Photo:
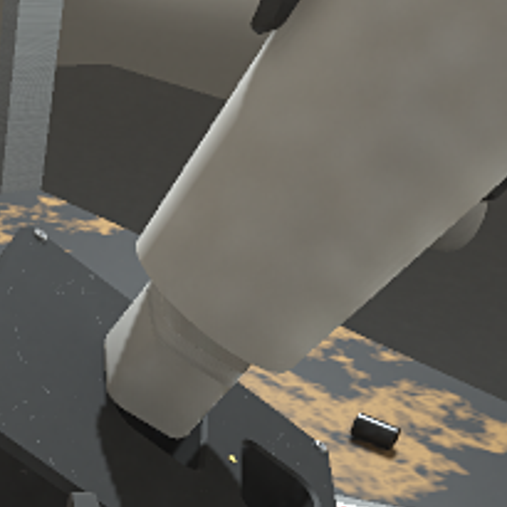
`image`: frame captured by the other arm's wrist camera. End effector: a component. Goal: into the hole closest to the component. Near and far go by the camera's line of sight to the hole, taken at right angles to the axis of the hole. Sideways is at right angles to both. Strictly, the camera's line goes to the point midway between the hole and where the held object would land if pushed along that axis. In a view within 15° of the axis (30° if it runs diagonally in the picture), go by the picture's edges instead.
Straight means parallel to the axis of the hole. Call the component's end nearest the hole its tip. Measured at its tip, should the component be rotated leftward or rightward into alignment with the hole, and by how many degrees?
Leftward, 2°
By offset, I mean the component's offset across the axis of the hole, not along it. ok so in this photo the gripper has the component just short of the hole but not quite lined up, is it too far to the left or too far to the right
too far to the left
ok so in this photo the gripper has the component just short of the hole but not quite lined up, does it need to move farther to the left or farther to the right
farther to the right
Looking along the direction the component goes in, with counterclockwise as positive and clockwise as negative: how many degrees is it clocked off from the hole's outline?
9°
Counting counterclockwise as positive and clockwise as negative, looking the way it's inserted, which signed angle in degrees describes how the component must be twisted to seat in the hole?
-9°
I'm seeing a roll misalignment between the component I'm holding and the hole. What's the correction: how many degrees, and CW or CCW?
9° CW
